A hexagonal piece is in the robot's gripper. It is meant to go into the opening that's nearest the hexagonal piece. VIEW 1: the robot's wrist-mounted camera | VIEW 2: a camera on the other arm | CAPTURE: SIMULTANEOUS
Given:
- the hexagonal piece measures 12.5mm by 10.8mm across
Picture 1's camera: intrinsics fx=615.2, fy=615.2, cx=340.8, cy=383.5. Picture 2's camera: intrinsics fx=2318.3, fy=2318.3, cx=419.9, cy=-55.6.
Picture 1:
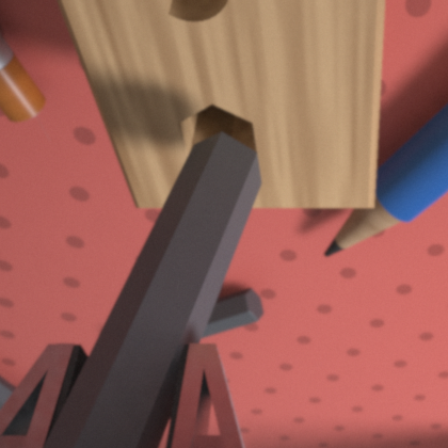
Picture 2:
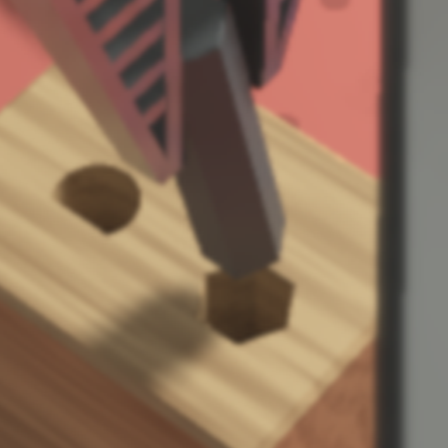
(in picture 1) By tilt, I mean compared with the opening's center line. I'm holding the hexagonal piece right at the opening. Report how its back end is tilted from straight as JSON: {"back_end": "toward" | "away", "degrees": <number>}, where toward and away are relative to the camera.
{"back_end": "away", "degrees": 4}
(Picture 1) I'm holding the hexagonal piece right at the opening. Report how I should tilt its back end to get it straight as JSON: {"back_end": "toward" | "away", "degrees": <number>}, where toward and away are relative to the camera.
{"back_end": "toward", "degrees": 4}
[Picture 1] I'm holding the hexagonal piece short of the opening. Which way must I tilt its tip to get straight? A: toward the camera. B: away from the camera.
B
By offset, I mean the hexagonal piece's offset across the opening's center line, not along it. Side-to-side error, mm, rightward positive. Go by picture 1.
2.2 mm
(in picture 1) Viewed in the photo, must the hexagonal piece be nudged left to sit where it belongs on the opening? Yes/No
Yes
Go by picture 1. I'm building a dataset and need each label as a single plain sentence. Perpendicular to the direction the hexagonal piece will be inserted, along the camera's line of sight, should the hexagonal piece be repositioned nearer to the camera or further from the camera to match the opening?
It should be repositioned further from the camera.
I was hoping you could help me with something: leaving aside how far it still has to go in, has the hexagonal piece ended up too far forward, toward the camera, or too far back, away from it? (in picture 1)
forward
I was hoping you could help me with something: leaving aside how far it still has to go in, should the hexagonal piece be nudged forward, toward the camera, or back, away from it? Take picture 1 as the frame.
back
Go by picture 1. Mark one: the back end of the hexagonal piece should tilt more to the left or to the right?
right
